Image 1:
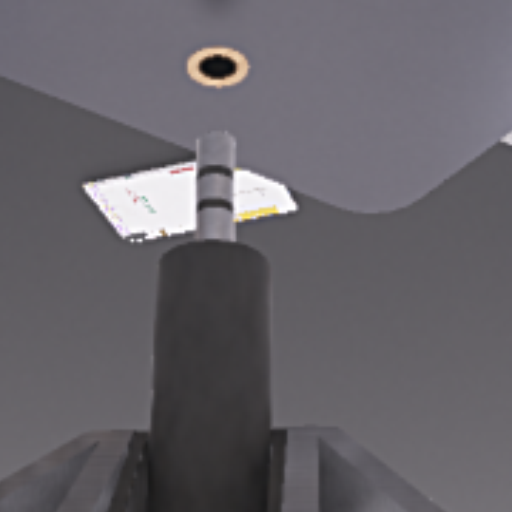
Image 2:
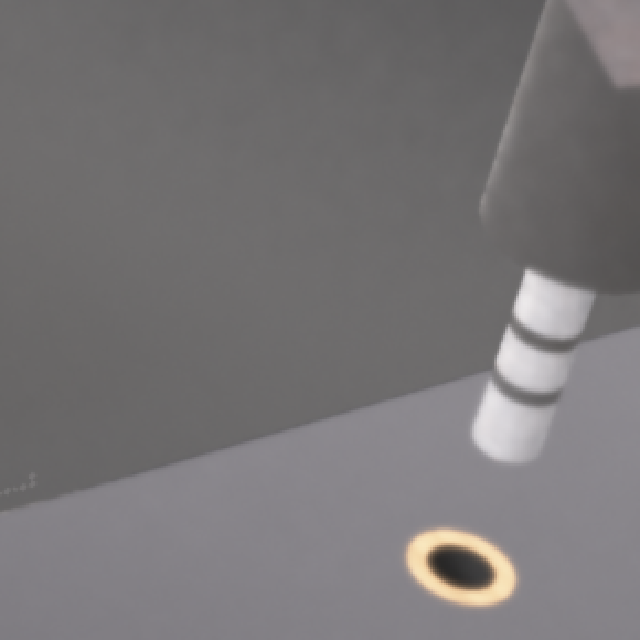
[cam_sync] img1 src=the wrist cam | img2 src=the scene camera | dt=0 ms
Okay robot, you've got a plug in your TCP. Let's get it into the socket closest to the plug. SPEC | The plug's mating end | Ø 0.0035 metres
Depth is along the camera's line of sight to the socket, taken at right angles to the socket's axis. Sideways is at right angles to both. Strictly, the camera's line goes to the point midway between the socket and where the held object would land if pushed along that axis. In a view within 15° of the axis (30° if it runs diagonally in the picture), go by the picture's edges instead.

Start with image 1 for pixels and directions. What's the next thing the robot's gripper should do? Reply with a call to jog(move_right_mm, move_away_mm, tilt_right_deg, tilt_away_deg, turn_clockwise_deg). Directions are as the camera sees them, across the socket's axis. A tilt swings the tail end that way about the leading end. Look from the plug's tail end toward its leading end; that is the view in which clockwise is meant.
jog(0.1, 0.1, 0, 0, 0)
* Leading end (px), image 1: (216, 137)
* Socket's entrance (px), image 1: (217, 66)
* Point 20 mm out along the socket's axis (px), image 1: (214, 248)
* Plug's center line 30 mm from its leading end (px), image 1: (211, 441)
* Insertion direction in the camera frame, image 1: [0.00, -0.83, 0.56]
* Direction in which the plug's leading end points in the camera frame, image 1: [0.00, -0.83, 0.56]
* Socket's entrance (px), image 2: (461, 567)
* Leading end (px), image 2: (503, 448)
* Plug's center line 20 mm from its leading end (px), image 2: (611, 135)
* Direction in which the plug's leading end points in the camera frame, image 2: [-0.13, 0.82, 0.55]
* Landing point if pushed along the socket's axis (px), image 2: (462, 567)
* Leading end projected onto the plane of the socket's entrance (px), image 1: (217, 66)
